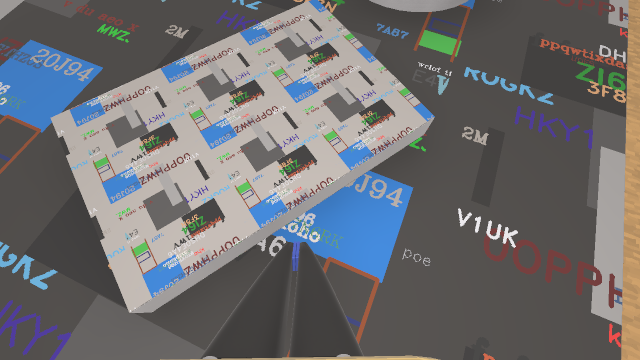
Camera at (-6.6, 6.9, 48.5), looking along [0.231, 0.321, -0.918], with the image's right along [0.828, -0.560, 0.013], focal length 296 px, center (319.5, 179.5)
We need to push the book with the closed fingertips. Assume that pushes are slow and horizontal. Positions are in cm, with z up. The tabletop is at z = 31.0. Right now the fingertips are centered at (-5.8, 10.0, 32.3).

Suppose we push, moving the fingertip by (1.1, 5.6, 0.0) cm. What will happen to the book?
It slides along with almost no turn.
